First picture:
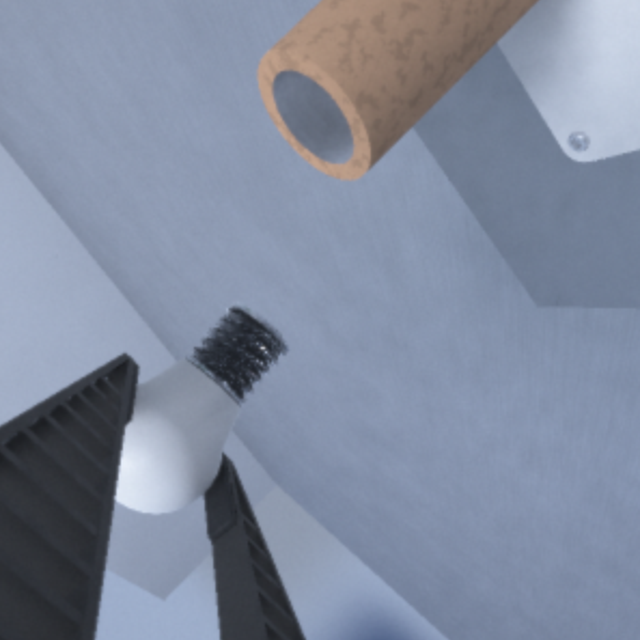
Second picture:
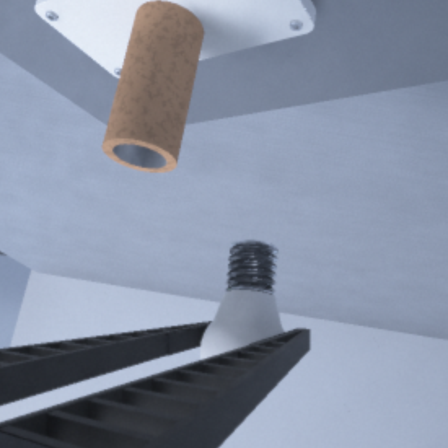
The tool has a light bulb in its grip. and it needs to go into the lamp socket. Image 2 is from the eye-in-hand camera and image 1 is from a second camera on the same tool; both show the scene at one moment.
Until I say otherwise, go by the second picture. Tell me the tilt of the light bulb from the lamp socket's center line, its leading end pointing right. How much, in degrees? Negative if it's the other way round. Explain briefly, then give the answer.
Leading end at (254, 246)
30 mm back along its center line: (246, 335)
If it were straight, that would be at (240, 334)
The difference has a component of 5.6 px right
At about 3.06 px/mm, that's 5.6 / 3.06 = 1.8 mm
Its tail end leans asin(1.8 / 30) = 3° that way, so its leading end points left
=> -3
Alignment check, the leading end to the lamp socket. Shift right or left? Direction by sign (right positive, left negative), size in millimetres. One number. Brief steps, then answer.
Leading end at (254, 246), lamp socket at (139, 156)
Gap along the axis ≈ 20.4 mm
Pushed straight in, it lands at (262, 191)
Its miss has a component of 127.1 px right
Scale that way ≈ 2.98 px/mm
Offset = 127.1 / 2.98 = 42.7 mm
=> -42.7
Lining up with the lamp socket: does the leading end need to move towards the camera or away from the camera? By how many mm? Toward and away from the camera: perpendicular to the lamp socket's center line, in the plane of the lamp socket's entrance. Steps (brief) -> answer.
The second picture: leading end at (254, 246), lamp socket at (139, 156)
The first picture: leading end at (261, 325), lamp socket at (312, 119)
Let g be the gap along the axis, d the offset away from the second picture's camera, and s the offset to the right in the second picture
s ≈ 42.7 mm
In the second picture it looks 19.5 mm out along the axis: 0.92 g + 0.38 d - 0.05 s = 19.5
In the first picture it looks 24.1 mm across the axis (down is positive): -0.72 d + 0.7 s = 24.1
Solving: g = 20.2 mm, d = 8.0 mm
=> 8.0 mm towards
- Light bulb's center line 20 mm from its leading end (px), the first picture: (202, 394)
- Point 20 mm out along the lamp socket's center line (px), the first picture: (224, 204)
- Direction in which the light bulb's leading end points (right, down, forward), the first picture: [0.65, -0.76, 0.04]
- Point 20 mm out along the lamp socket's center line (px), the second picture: (126, 214)
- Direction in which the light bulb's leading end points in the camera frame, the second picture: [0.09, -0.95, 0.29]
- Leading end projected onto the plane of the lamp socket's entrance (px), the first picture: (325, 261)
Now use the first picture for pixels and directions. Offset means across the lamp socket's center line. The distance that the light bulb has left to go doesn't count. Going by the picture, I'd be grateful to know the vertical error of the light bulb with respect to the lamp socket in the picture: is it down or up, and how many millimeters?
Down, 20.4 mm
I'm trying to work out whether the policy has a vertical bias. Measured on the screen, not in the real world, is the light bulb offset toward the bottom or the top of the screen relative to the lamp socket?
Bottom
